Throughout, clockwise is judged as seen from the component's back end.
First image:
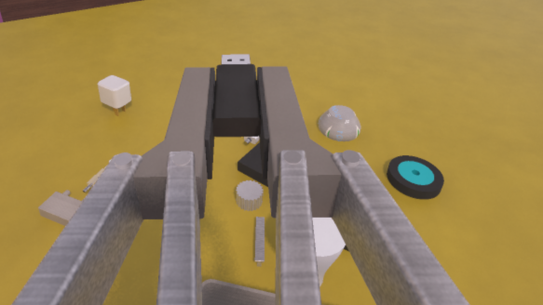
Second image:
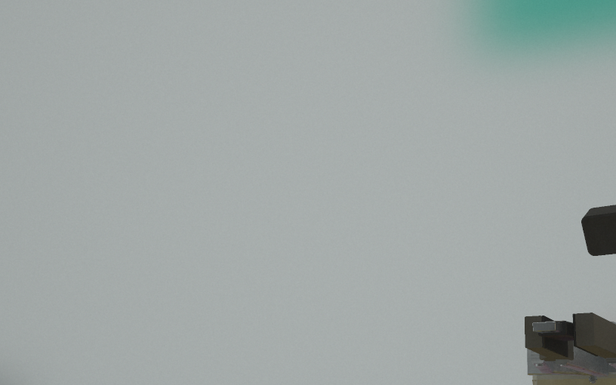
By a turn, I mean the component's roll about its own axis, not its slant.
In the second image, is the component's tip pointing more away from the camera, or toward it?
toward

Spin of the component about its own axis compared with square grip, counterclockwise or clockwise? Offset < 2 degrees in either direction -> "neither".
neither
